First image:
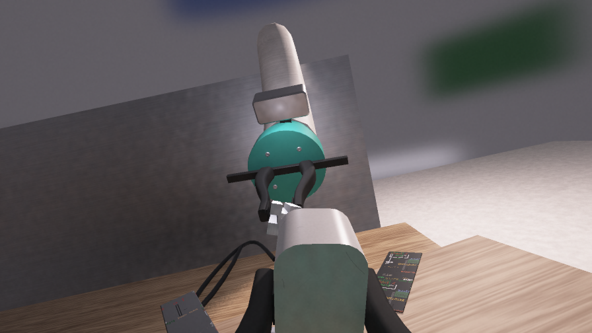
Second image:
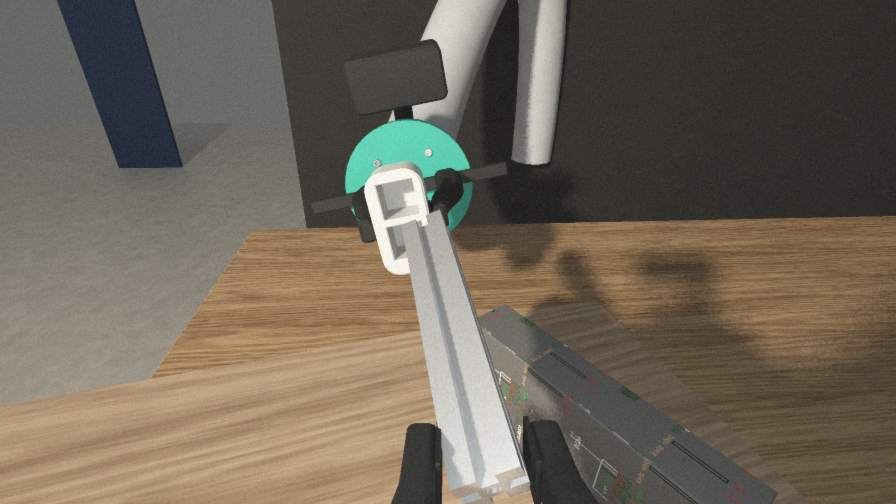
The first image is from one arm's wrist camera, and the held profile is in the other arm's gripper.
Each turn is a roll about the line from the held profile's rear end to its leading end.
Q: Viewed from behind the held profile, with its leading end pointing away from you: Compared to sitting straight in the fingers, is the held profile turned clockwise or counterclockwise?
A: Counterclockwise
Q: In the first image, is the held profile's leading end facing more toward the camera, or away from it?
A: Toward
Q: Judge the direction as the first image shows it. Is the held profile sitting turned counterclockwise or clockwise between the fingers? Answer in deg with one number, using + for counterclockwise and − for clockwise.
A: -18
